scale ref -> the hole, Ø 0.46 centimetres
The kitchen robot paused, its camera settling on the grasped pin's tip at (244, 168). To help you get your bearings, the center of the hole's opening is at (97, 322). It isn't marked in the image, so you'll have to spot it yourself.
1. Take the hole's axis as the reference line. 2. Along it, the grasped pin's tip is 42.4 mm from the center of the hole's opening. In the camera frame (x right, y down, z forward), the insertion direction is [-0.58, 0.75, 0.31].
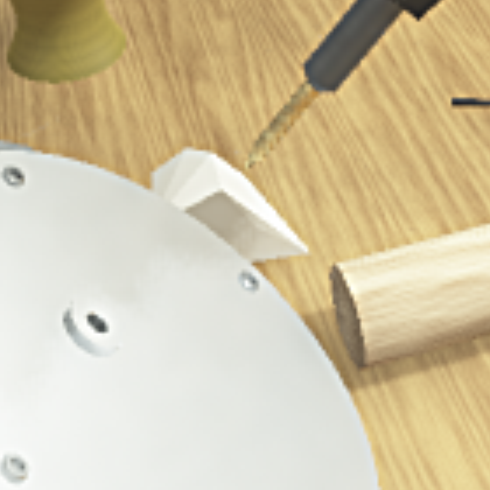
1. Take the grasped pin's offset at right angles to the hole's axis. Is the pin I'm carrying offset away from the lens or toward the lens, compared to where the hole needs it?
It's offset away from the lens.
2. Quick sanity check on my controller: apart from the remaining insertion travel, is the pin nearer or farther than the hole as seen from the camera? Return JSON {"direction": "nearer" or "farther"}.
{"direction": "farther"}
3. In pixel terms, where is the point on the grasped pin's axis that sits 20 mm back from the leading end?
(309, 90)
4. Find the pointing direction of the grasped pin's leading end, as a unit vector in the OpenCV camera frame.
[-0.58, 0.75, 0.31]
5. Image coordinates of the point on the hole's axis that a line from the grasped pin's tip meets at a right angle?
(226, 165)
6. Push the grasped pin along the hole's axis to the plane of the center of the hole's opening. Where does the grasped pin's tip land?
(117, 323)
